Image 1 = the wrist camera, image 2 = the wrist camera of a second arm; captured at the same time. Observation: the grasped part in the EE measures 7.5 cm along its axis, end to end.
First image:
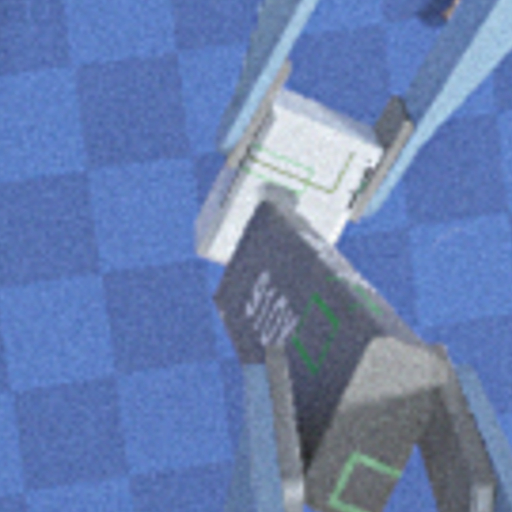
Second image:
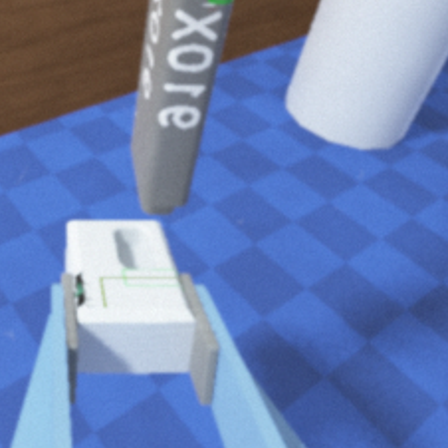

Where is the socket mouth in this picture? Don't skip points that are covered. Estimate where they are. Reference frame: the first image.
x=263, y=221
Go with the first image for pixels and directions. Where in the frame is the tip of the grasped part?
x=253, y=252
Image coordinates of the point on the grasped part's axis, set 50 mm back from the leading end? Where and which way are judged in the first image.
x=320, y=352
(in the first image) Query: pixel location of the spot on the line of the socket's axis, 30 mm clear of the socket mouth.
x=279, y=298
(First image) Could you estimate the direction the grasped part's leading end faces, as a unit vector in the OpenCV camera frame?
[-0.12, -0.07, 0.99]
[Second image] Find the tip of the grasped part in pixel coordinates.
x=154, y=192
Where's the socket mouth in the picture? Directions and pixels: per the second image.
x=135, y=246
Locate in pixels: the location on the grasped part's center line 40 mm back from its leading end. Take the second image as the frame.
x=180, y=38
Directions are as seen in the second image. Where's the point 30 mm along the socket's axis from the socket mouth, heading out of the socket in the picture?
x=146, y=133
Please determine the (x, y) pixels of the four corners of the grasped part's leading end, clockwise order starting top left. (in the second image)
x=134, y=171, x=165, y=171, x=175, y=215, x=142, y=215
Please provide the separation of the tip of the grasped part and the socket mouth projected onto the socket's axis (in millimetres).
14.9 mm
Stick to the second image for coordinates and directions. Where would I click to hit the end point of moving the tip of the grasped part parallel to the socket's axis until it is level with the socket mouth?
x=148, y=245
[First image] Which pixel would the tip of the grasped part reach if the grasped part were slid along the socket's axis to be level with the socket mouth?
x=247, y=217
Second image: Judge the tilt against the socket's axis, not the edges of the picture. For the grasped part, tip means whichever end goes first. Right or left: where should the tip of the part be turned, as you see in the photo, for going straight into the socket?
right
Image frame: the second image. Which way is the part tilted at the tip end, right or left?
Left
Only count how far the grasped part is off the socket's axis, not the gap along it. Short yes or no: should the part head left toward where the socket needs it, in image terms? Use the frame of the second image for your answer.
Yes
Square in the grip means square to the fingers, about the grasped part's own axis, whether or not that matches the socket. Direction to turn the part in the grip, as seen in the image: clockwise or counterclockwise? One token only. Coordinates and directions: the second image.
counterclockwise
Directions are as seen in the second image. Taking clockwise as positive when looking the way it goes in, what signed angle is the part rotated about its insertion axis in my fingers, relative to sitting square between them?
25.9°
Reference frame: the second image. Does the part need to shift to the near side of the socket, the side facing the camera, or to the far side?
near
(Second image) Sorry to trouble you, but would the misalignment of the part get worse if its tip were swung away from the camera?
Yes
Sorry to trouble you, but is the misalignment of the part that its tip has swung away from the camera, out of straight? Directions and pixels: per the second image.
Yes
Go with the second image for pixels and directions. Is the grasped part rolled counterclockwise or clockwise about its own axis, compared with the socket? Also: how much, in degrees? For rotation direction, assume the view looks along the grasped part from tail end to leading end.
clockwise, 2.2°
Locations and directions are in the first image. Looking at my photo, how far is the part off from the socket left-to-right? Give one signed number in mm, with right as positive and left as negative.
-2.9 mm
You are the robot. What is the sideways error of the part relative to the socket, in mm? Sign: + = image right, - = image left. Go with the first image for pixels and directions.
-2.9 mm
